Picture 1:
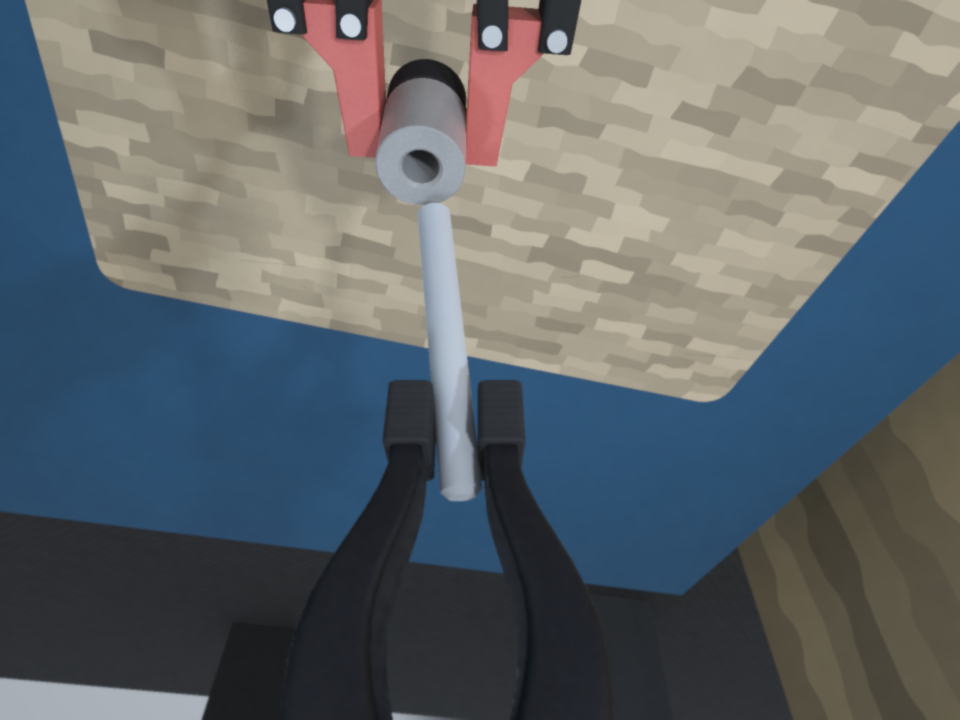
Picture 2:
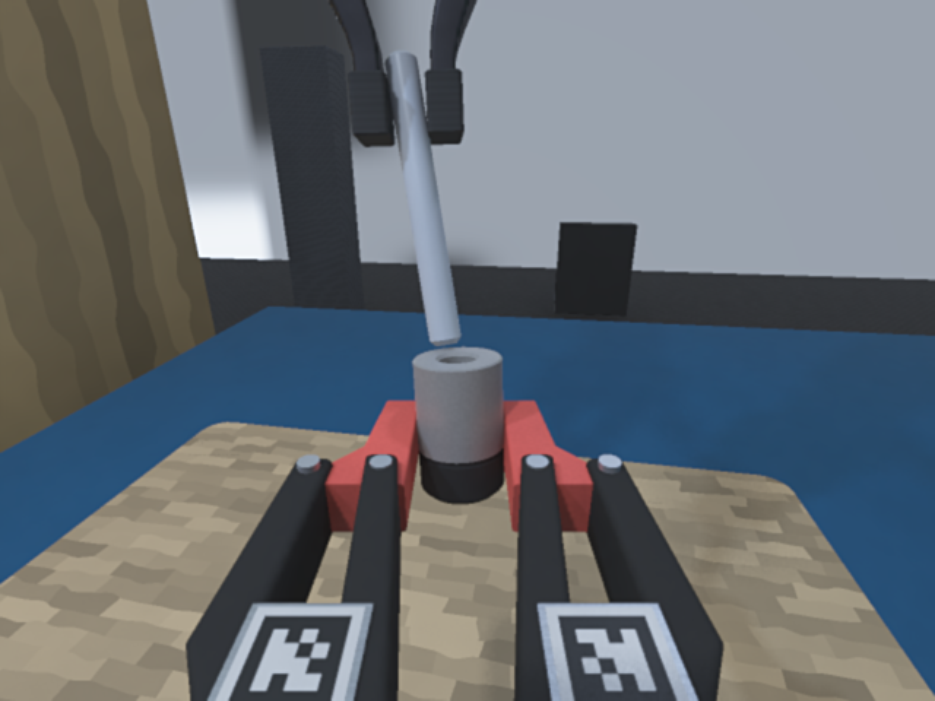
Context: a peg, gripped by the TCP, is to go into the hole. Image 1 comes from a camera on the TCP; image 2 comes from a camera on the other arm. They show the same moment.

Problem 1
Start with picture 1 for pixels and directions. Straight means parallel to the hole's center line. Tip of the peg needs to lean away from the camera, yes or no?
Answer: Yes

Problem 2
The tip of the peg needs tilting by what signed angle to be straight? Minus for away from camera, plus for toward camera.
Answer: -9°

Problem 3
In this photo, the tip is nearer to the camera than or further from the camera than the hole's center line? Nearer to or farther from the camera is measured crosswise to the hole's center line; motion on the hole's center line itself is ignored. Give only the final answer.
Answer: Further

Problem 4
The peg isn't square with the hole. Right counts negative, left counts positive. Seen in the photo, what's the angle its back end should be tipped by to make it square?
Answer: 8°

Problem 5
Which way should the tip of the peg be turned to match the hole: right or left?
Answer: Right
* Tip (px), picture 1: (433, 210)
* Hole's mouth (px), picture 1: (420, 169)
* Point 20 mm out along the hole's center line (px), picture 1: (415, 220)
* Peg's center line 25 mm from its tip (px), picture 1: (441, 288)
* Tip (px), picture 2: (446, 344)
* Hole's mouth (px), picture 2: (457, 357)
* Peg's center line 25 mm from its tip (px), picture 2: (431, 252)
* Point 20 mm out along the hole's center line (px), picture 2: (453, 276)
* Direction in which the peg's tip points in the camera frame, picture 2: [0.15, 0.99, 0.07]
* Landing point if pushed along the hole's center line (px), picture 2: (446, 346)
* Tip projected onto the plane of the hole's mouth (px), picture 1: (433, 208)

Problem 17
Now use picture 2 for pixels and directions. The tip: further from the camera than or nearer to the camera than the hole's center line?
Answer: Further
